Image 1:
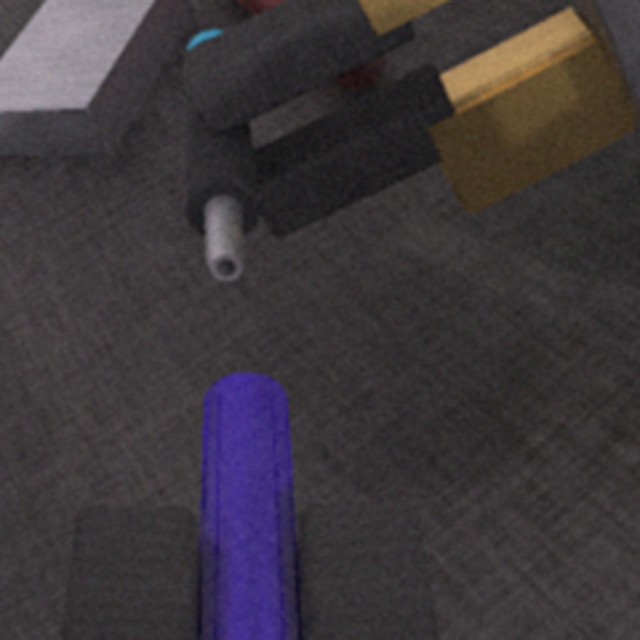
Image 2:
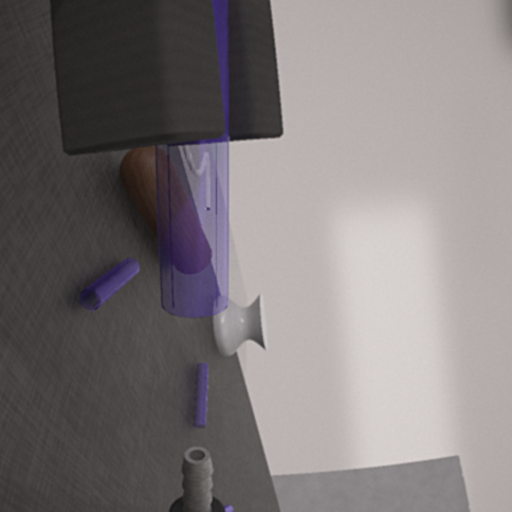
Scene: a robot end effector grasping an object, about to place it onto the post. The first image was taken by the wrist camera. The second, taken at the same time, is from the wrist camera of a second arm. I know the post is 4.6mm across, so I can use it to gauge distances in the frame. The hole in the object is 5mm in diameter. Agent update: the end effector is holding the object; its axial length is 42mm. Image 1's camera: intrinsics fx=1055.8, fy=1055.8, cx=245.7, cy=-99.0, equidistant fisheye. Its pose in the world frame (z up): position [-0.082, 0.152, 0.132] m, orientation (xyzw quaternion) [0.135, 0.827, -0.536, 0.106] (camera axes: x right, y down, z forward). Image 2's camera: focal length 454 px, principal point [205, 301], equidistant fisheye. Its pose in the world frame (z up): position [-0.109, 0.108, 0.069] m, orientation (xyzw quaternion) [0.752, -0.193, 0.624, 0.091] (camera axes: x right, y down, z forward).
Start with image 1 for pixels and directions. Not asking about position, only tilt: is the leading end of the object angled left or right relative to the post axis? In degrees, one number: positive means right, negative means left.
2

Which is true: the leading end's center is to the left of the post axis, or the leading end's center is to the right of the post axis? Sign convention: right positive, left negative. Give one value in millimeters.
1.0

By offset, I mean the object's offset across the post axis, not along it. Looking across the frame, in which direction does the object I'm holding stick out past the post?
To the right.

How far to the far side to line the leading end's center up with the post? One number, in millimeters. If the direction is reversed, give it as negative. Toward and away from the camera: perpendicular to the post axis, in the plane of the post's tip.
0.2

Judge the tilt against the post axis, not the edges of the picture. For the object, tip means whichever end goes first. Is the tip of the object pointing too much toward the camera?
Yes
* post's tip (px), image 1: [226, 267]
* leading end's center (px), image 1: [245, 400]
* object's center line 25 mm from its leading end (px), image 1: [249, 616]
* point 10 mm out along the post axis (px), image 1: [229, 319]
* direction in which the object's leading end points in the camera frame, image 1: [-0.01, -0.26, 0.96]
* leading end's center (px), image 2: [194, 306]
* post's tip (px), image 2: [197, 455]
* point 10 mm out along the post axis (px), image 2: [197, 398]
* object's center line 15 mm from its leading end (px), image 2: [192, 170]
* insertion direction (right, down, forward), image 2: [-0.01, 0.91, 0.41]
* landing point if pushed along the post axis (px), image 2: [195, 460]
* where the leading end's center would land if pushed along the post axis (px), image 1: [235, 265]

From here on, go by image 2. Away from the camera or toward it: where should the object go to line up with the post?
Away from it

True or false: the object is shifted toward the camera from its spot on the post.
True
